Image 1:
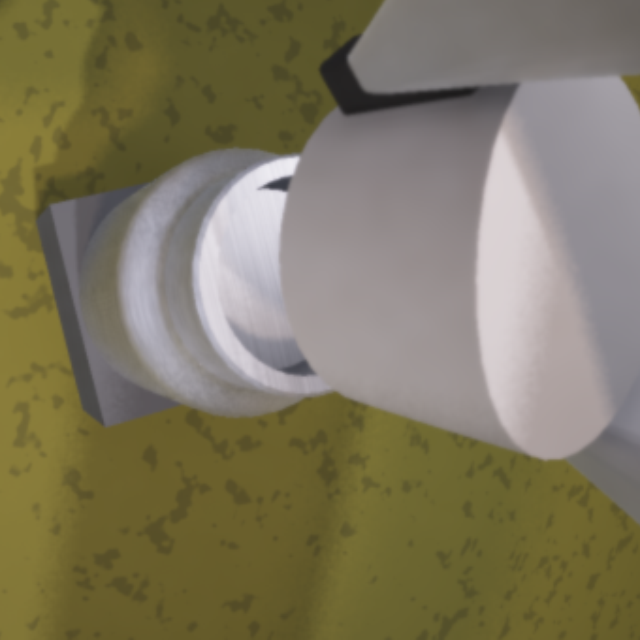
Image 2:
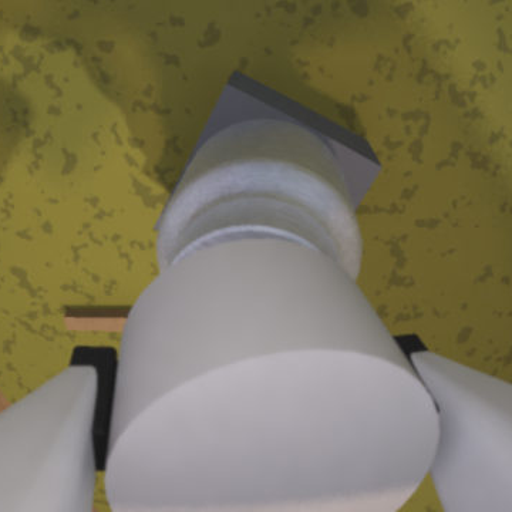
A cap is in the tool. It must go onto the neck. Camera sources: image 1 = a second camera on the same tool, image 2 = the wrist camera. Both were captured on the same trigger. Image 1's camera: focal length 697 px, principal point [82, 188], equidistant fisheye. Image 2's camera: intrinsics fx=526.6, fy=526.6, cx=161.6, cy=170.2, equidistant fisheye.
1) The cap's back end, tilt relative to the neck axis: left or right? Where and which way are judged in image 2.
Right
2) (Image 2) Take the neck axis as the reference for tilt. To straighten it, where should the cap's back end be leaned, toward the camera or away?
It should be leaned away from the camera.
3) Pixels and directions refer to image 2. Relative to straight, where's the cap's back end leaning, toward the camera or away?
It's leaning toward the camera.
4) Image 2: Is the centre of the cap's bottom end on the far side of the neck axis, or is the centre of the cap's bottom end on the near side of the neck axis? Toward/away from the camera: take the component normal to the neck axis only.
Near side
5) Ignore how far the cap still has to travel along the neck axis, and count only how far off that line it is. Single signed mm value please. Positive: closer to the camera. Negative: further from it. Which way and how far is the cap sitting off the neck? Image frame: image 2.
5.0
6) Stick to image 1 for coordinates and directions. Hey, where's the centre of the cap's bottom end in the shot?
[403, 245]
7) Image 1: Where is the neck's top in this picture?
[310, 274]
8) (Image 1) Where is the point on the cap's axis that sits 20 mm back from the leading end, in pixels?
[516, 251]
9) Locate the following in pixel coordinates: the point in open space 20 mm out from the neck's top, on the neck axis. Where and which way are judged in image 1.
[377, 265]
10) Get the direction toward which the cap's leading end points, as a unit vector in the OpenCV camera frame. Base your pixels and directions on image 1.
[-0.34, 0.02, 0.94]
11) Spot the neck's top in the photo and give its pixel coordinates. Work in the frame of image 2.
[251, 312]
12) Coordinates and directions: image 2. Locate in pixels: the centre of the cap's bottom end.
[248, 353]
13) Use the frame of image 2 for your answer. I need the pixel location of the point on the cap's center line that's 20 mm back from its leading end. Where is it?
[266, 429]
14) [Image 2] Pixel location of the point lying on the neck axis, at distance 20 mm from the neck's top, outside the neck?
[243, 370]
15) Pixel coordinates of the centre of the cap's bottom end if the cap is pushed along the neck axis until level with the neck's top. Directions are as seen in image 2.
[255, 293]
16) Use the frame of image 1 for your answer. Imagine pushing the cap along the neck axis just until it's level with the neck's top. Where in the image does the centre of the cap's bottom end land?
[331, 257]
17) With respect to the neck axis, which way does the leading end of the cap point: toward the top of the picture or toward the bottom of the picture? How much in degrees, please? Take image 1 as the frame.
Up, 9 degrees
